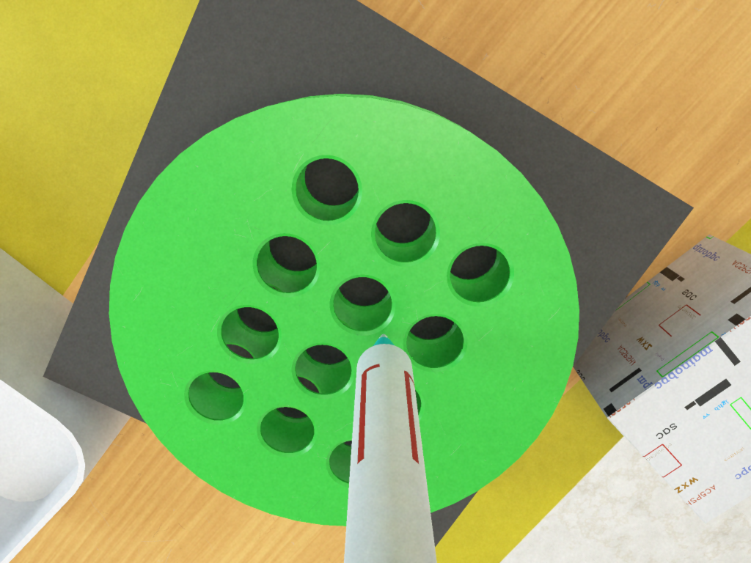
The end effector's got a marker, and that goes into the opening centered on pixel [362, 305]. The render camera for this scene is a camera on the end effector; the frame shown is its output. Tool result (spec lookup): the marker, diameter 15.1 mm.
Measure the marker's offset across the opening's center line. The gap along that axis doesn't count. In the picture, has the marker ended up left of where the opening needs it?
No
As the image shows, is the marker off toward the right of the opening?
Yes
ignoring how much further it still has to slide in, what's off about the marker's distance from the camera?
it's too far
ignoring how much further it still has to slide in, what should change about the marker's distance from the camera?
make it closer
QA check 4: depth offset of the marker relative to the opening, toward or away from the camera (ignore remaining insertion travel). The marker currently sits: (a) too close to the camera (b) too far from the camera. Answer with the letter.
b
